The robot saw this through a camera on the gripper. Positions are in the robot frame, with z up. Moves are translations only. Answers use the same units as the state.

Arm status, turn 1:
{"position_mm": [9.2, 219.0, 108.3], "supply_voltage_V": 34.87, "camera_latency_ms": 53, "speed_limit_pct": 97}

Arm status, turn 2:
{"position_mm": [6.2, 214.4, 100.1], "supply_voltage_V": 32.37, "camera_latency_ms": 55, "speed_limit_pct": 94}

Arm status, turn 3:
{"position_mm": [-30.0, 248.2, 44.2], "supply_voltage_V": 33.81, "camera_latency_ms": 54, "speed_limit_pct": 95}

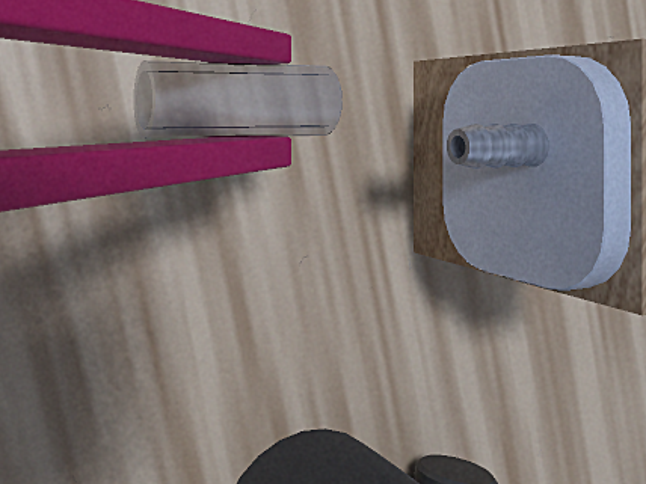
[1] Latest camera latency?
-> 54 ms

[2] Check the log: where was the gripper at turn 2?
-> [6.2, 214.4, 100.1]
